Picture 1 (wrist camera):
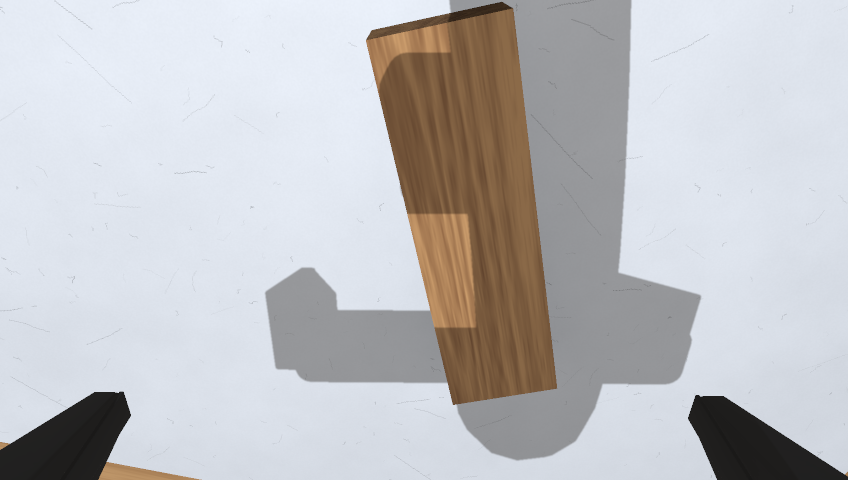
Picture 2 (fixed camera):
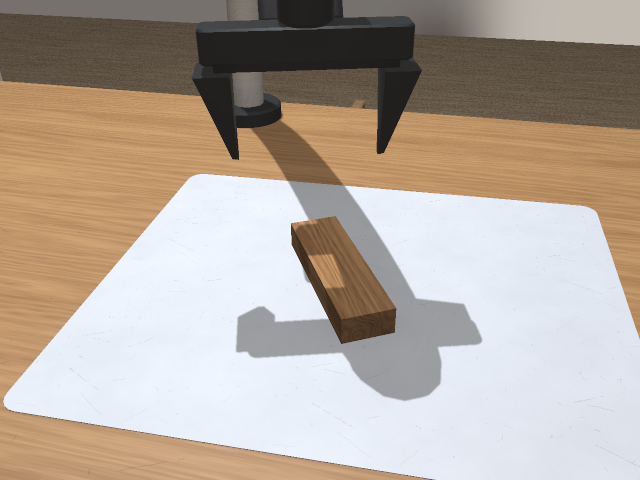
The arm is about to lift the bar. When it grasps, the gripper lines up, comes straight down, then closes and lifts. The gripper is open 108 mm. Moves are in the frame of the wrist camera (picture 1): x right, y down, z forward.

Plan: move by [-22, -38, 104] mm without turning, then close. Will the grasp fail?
Yes

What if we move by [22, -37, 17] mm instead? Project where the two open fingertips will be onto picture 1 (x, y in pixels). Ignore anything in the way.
[270, 213] and [752, 219]

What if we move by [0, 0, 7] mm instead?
[145, 393] and [675, 396]
